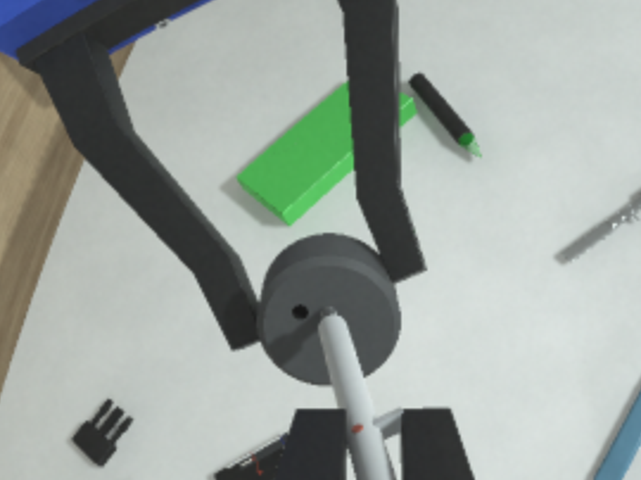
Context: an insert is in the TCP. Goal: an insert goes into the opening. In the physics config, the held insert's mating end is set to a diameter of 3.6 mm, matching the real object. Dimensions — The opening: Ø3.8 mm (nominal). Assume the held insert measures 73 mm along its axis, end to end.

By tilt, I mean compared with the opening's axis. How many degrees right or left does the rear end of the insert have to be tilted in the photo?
7° left.
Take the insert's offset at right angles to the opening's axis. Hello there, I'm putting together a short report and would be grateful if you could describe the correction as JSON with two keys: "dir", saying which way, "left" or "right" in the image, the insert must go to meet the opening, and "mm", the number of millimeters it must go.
{"dir": "left", "mm": 6.3}
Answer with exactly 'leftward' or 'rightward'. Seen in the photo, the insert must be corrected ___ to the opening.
leftward
